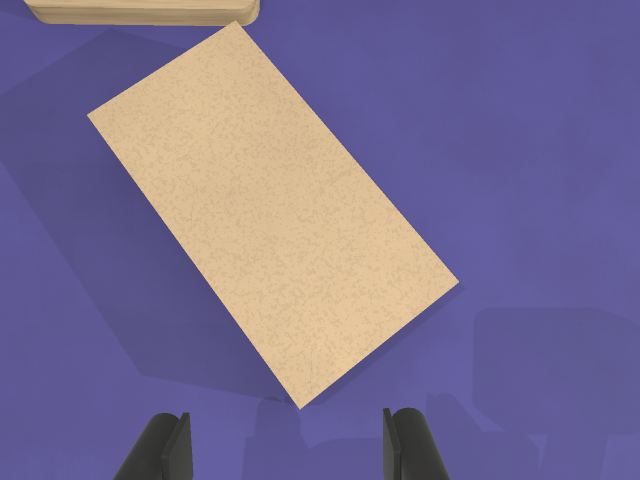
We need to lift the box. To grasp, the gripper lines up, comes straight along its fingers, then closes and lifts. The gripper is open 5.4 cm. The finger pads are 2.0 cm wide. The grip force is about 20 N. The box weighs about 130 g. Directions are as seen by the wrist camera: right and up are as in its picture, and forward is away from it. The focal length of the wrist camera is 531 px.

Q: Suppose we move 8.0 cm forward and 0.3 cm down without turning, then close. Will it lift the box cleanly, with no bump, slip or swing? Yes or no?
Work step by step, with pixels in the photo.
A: Open fingertips: (235, 380) and (359, 378)
Their height above the table: 1.8 cm
Way in: a finger hits the box at (360, 360).
Answer: No

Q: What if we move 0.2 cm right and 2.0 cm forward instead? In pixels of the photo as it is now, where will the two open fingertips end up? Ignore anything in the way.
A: (211, 420) and (380, 416)

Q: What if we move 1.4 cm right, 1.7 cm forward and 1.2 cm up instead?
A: (248, 384) and (419, 381)
